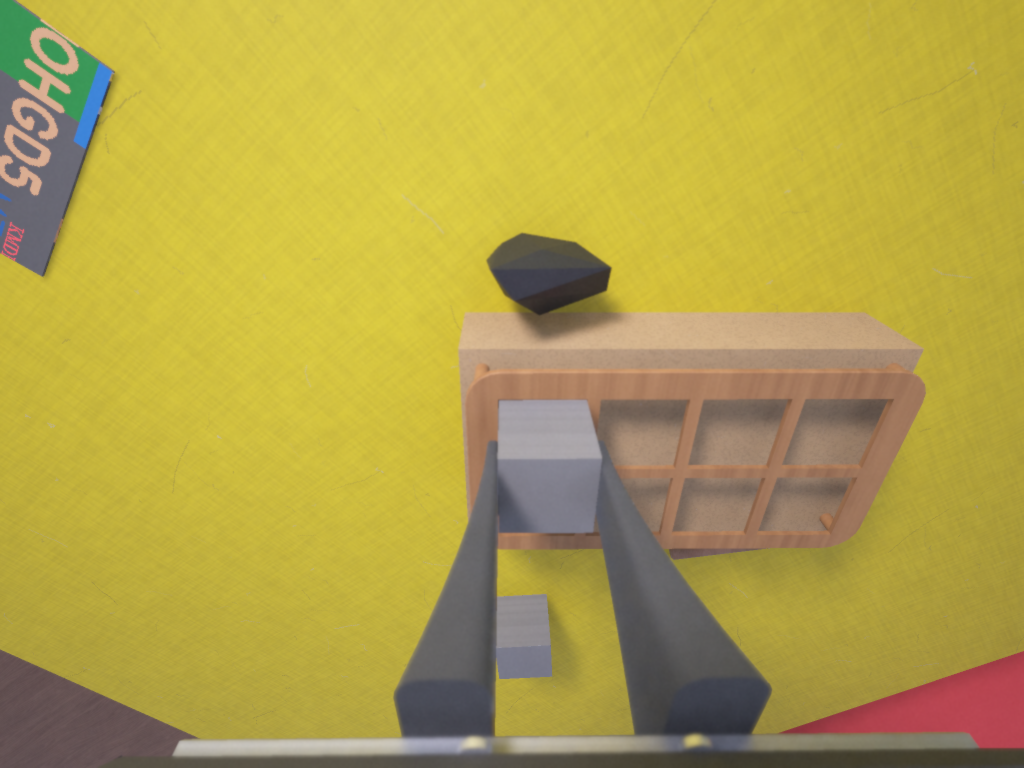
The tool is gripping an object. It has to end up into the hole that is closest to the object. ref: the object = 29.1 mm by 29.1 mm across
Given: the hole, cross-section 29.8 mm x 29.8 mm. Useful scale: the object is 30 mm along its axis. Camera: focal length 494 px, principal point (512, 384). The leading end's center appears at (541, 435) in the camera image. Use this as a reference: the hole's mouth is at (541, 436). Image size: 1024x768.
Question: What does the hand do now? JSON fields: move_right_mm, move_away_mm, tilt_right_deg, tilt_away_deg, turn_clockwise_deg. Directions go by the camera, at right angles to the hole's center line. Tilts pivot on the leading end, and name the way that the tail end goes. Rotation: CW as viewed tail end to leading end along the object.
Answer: {"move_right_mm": 0.0, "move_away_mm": 0.2, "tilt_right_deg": 0, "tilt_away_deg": 0, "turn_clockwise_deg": 0}
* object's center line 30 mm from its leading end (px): (547, 496)
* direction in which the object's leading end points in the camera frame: [-0.01, -0.51, 0.86]
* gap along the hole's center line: 0 mm
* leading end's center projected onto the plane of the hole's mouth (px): (541, 435)
